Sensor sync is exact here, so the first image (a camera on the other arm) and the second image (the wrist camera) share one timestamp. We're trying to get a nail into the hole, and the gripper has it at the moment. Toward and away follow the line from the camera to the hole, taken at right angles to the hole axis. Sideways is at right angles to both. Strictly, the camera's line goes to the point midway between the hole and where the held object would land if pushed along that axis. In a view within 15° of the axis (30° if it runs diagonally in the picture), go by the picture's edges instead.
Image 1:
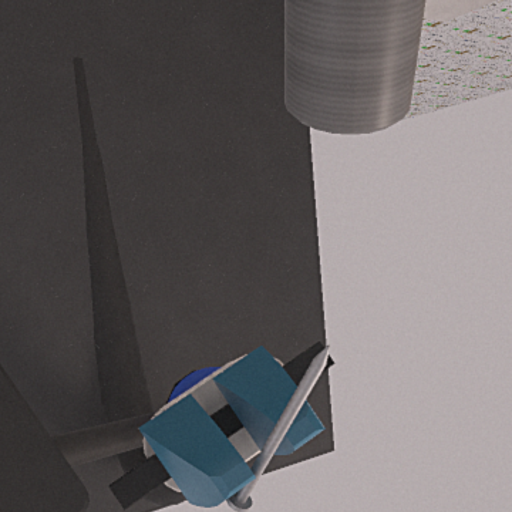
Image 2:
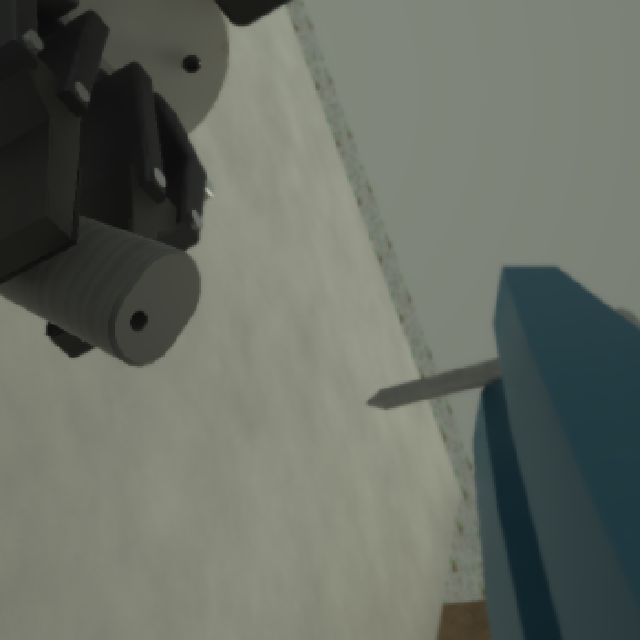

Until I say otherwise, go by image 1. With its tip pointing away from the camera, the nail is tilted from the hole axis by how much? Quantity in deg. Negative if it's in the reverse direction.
19
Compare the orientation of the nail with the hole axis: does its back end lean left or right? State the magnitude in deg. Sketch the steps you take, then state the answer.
Tip at (329, 345)
30 mm back along its center line: (258, 467)
If it were straight, that would be at (322, 446)
The difference has a component of 60.6 px left
At about 5.0 px/mm, that's 60.6 / 5.0 = 12.1 mm
Its back end leans asin(12.1 / 30) = 24° that way, so its tip points right
Answer: 24° left
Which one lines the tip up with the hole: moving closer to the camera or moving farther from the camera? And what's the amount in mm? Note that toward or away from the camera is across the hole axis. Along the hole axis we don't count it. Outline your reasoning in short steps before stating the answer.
Image 1: tip at (329, 345), hole at (328, 84)
Image 2: tip at (366, 403), hole at (138, 321)
Let g be the gap along the axis, d the offset away from image 1's camera, and s the offset to the right in image 1
s ≈ 2.4 mm
In image 1 it looks 41.8 mm out along the axis: 0.92 g - 0.4 d + 0.01 s = 41.8
In image 2 it looks -2.6 mm across the axis (down is positive): 0.99 d + 0.17 s = -2.6
Solving: g = 44.1 mm, d = -3.0 mm
Answer: 3.0 mm farther
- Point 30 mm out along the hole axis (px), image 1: (319, 269)
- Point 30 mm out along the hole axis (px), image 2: (266, 380)
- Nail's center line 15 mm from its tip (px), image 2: (446, 383)
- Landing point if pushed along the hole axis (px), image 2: (158, 311)
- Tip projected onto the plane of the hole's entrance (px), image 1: (347, 96)
